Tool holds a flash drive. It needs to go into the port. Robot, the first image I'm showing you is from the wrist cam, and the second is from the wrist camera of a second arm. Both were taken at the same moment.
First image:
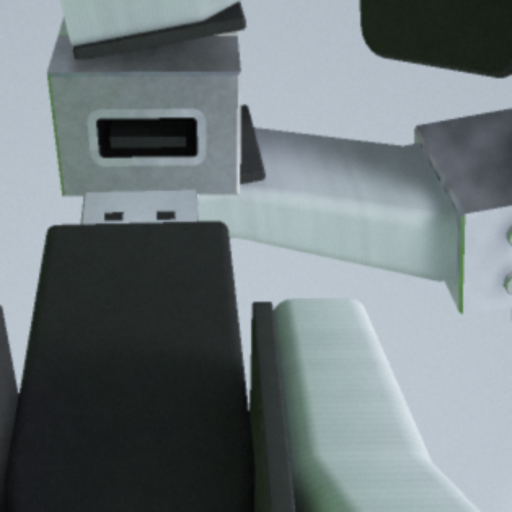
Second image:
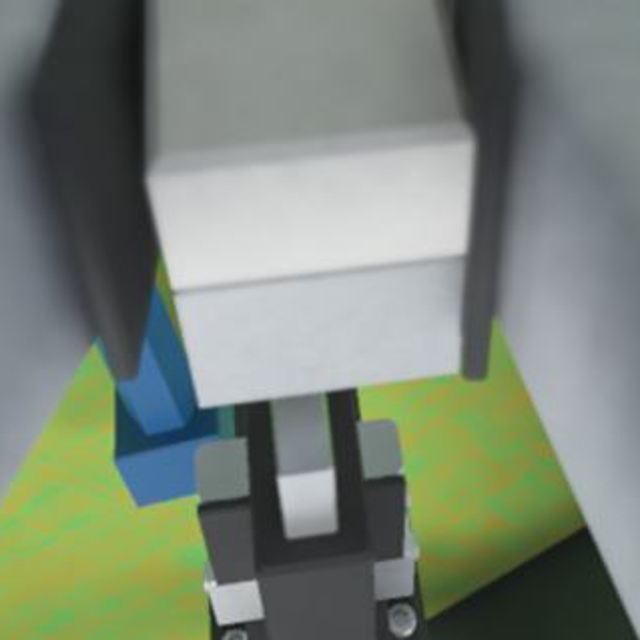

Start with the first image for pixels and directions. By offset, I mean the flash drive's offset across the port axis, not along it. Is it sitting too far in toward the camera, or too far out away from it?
Too far in toward the camera
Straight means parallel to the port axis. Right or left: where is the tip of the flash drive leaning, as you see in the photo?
left
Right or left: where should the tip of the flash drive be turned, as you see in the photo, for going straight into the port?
right
